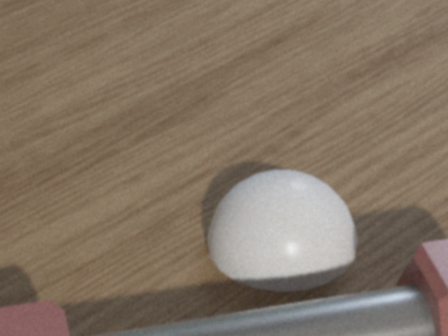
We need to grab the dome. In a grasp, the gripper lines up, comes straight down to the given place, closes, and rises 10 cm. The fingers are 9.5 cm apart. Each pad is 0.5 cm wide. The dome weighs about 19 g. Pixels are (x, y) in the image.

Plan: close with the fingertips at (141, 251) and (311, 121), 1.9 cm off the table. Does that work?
No
